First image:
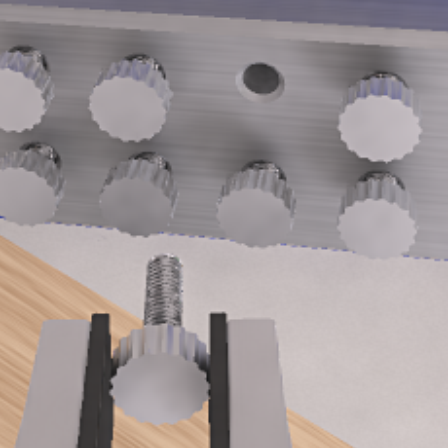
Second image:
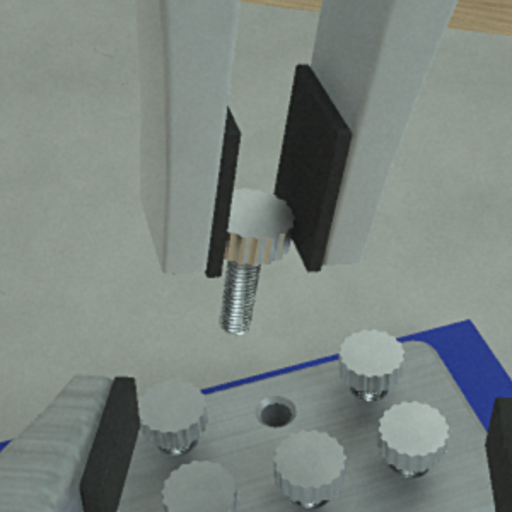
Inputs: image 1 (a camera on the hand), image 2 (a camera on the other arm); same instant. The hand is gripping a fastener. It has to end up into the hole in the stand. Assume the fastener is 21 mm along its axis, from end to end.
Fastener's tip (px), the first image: (165, 266)
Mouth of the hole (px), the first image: (260, 82)
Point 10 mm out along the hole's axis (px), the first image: (250, 121)
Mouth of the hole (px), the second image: (275, 411)
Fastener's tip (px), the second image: (234, 324)
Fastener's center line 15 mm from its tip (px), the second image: (246, 245)
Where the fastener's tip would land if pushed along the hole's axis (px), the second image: (245, 455)
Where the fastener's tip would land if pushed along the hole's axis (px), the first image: (210, 119)
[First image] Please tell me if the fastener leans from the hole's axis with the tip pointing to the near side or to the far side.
Far side
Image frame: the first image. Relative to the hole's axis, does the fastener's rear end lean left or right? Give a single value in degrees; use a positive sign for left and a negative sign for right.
-10.3
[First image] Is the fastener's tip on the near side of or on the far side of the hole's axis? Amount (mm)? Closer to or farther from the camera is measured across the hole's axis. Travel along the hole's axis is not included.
9.5 mm to the far side
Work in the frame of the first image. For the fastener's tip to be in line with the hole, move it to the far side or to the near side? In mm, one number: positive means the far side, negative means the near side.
-9.5
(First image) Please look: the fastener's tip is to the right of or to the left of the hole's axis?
Left
